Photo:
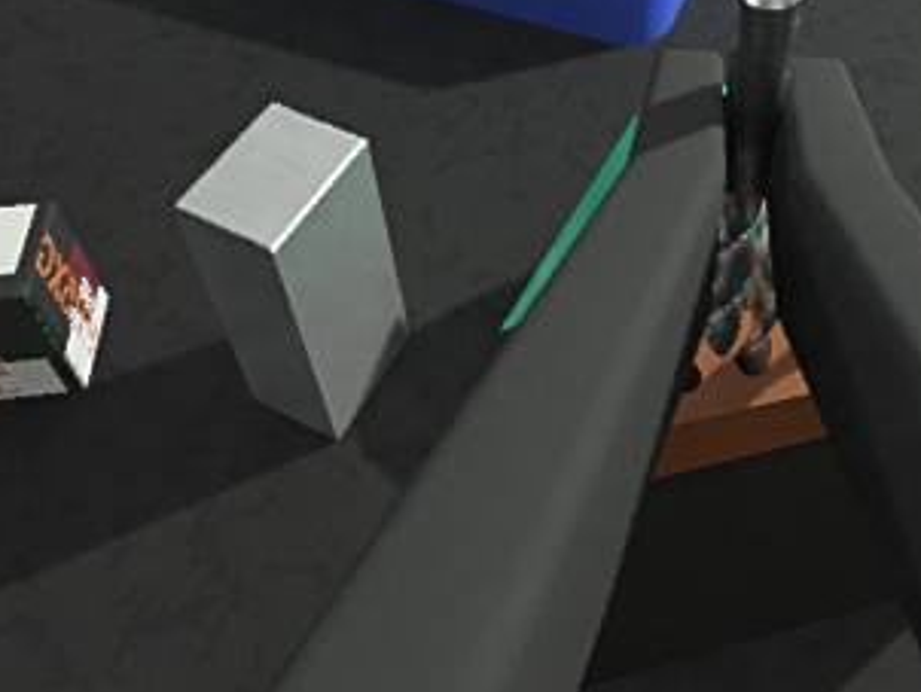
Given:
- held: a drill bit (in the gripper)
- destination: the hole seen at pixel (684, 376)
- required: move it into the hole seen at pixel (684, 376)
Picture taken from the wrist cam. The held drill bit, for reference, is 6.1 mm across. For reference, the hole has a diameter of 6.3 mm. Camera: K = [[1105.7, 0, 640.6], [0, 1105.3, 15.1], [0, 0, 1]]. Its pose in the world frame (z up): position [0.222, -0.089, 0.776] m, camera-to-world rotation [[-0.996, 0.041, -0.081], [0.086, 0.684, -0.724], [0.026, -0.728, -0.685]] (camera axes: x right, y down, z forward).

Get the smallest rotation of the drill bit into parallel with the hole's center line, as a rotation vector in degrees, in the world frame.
[3, 0, 0]
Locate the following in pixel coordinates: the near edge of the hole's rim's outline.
(682, 392)
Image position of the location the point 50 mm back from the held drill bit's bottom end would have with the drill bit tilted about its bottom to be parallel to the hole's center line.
(750, 85)
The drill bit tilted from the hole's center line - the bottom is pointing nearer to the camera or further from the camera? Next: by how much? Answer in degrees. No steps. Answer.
further, 3°
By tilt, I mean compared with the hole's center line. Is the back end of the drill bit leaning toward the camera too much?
Yes
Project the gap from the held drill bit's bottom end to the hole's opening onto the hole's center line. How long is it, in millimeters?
45 mm
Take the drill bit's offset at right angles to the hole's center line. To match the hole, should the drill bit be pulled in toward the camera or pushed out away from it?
Pushed out
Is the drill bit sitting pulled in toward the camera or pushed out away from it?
Pulled in toward the camera, 18 mm.
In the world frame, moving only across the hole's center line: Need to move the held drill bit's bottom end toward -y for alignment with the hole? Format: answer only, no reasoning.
yes
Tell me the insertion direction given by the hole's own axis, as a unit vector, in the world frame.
[0.00, 0.00, -1.00]
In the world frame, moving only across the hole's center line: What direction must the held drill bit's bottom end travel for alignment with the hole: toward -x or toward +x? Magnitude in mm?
0 mm
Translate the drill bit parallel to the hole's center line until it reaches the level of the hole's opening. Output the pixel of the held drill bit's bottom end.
(696, 482)
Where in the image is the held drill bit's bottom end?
(715, 337)
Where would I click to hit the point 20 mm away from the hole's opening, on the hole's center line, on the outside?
(690, 314)
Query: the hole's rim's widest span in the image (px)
36 px
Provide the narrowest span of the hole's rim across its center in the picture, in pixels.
32 px
